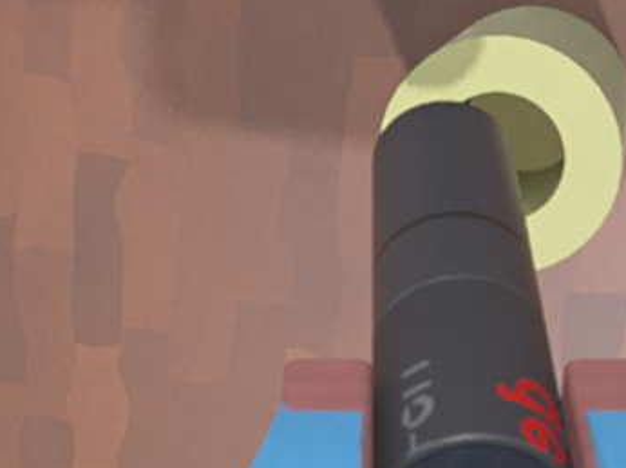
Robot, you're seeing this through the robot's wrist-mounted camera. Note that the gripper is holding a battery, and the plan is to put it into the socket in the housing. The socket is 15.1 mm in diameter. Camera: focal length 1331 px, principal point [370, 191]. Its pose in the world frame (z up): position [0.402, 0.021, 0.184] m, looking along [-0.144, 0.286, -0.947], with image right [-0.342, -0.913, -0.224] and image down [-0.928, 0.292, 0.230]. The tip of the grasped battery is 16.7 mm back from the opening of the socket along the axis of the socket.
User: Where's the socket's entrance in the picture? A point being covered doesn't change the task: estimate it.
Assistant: [497, 157]

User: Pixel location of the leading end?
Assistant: [442, 161]

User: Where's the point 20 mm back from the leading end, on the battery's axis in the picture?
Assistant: [453, 272]

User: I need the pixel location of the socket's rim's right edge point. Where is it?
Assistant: [565, 160]

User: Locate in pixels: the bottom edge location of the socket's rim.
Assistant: [496, 222]

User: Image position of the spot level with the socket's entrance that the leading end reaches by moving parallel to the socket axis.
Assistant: [468, 130]

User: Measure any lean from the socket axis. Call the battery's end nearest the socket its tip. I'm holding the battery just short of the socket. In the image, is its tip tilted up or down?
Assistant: Up

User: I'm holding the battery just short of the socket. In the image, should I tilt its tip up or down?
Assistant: Down

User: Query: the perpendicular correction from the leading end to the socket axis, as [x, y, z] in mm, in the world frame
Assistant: [-4.0, -2.2, 0.0]

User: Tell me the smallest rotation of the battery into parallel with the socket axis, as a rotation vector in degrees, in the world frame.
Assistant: [-6, 20, 0]

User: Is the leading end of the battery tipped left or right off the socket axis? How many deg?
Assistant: left, 12°

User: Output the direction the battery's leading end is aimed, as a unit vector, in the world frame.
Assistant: [0.35, 0.10, -0.93]

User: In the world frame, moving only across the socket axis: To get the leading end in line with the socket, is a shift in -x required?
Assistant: yes

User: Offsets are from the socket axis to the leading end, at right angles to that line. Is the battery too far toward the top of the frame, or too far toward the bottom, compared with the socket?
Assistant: Too far toward the top
